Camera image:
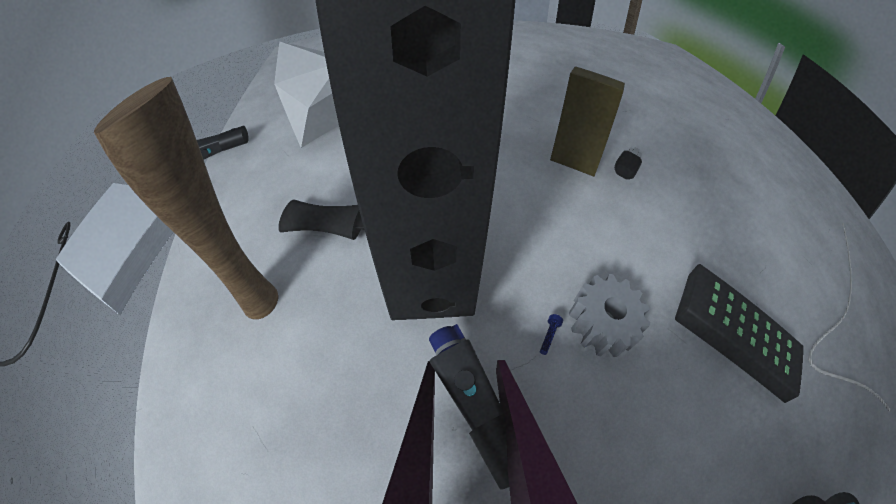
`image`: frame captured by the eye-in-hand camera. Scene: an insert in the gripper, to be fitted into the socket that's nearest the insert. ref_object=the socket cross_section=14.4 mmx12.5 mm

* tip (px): [441, 333]
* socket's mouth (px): [436, 305]
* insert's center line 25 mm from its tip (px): [468, 384]
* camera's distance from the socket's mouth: 14.3 cm
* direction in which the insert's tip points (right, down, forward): [-0.43, -0.71, 0.55]
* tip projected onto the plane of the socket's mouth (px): [439, 309]
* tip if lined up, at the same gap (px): [437, 330]
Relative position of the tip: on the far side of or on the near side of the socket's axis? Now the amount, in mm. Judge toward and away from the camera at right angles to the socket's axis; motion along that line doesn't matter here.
4 mm to the far side
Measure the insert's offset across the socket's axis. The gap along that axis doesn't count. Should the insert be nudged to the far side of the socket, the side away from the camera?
No
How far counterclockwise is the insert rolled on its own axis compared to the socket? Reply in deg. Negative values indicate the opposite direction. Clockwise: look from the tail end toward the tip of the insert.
13
